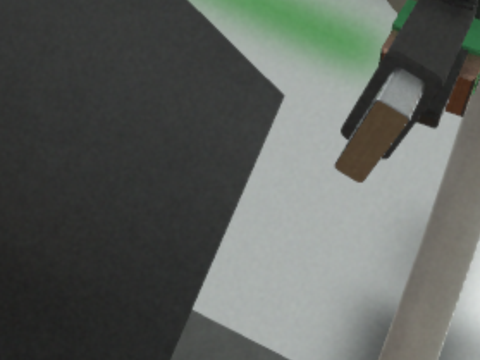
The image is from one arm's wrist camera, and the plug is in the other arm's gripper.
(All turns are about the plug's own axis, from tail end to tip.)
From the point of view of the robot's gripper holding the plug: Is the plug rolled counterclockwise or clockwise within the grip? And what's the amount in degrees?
counterclockwise, 17°
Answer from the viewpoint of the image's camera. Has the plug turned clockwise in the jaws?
yes
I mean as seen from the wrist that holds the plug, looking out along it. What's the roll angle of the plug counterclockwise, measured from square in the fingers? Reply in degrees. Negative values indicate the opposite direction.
17
